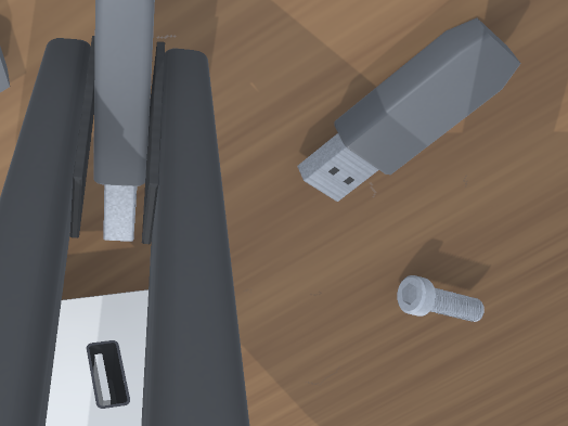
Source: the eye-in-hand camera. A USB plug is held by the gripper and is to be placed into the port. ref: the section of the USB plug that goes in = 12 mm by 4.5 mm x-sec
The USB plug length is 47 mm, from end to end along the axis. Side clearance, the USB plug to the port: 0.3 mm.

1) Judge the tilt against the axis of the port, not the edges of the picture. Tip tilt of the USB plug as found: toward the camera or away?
As found, the tip is tilted 8° toward the camera.
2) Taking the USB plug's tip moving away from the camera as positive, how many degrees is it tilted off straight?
-8°
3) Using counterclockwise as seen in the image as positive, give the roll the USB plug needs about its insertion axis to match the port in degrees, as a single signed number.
14
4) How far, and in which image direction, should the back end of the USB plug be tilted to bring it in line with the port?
3° to the right
